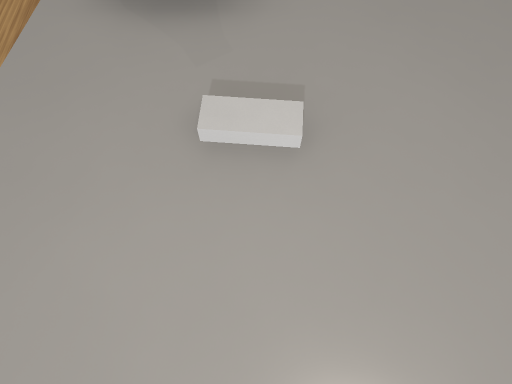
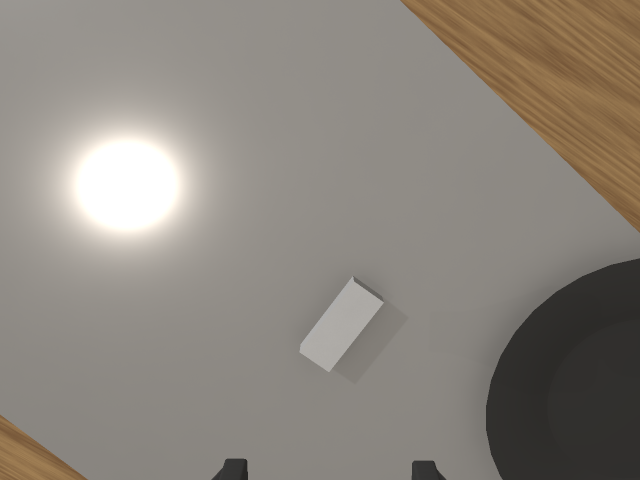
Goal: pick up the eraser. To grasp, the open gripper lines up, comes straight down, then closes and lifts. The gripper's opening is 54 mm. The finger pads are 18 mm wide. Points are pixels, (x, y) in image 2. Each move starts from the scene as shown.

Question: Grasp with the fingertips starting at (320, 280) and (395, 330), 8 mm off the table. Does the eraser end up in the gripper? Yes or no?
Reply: Yes

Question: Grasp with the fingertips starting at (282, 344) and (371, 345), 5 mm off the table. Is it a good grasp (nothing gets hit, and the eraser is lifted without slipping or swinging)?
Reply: Yes.

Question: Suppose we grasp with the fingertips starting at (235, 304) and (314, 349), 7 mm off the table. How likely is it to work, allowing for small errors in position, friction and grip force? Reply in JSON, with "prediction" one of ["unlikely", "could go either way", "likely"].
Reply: {"prediction": "unlikely"}
